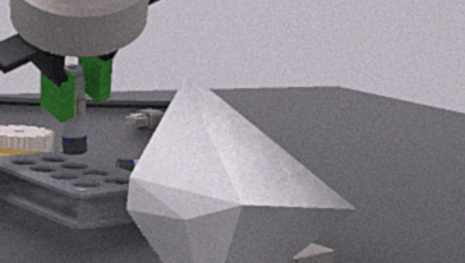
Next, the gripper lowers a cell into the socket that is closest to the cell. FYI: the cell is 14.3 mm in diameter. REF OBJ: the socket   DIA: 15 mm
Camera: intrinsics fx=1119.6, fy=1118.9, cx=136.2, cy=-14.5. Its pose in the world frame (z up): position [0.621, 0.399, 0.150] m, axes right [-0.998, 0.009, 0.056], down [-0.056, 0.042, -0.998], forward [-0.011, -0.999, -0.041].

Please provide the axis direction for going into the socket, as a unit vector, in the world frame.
[0.00, 0.00, -1.00]

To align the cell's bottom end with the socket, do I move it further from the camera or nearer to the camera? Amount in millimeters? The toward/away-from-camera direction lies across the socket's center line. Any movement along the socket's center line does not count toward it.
Can't tell exactly from this view: somewhere between 9.0 mm nearer and 7.0 mm further. I'd look again from closer, or from another side.

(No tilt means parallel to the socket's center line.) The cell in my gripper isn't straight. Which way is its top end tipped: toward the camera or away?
Toward the camera.

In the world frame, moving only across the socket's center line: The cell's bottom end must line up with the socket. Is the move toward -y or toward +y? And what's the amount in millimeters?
Unclear from this view: probably between 11.0 mm -y and 4.0 mm +y. I'd look again from closer, or from another side.

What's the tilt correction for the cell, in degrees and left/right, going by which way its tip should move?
5° left

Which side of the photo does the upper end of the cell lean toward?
The left.

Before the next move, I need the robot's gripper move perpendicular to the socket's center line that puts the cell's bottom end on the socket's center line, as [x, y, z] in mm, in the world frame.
[0.1, 0.0, 0.0]
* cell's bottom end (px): (75, 151)
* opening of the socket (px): (74, 165)
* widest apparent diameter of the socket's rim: 26 px
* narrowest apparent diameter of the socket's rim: 5 px
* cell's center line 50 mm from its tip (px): (71, 67)
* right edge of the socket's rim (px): (87, 166)
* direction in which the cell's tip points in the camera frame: [0.03, 0.98, 0.18]
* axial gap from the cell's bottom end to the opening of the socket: 8.3 mm
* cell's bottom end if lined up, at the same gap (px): (74, 151)
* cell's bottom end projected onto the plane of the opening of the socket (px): (74, 165)
